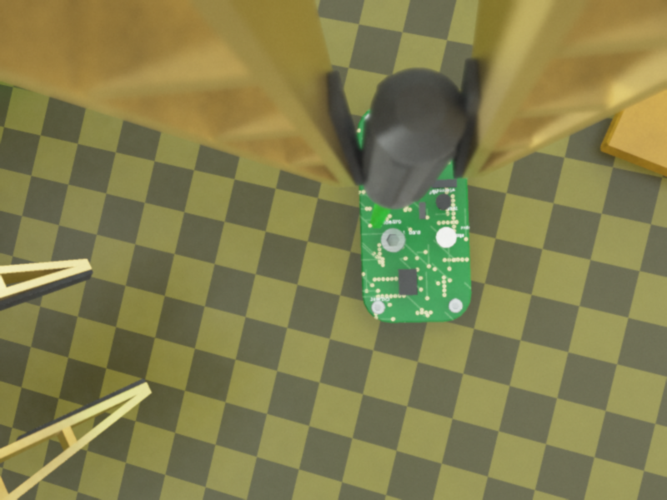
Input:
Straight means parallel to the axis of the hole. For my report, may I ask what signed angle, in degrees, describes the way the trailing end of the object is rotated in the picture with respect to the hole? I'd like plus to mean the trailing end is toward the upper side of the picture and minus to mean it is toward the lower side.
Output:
+3°
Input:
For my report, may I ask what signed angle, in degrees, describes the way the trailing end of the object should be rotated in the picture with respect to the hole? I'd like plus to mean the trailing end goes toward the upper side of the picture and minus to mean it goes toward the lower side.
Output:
-3°
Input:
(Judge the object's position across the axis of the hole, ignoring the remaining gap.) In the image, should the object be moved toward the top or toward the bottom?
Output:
Bottom
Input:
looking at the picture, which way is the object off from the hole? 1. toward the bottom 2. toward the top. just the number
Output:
2
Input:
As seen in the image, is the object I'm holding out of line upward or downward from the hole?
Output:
upward
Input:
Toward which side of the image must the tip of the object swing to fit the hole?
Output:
Right
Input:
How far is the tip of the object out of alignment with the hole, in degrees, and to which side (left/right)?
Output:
8 degrees, left
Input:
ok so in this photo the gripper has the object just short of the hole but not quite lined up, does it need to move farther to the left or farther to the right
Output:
farther to the right
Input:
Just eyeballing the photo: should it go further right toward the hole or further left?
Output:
It should go further right.
